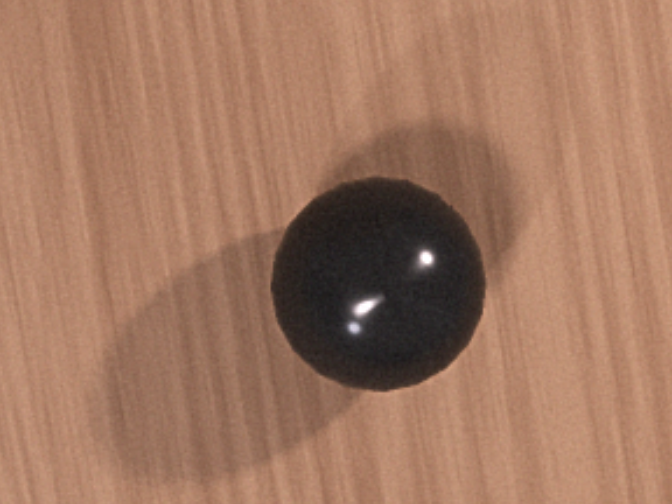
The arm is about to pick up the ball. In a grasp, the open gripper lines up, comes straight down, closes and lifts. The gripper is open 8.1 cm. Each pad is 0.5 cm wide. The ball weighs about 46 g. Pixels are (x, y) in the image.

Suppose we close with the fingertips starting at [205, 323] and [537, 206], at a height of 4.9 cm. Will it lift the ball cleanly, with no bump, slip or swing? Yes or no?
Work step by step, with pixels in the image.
Way in: clear.
The fingers overlap it by 0.4 cm from their tips.
They meet a corner or a slope.
That's too steep for friction to hold.
Answer: No
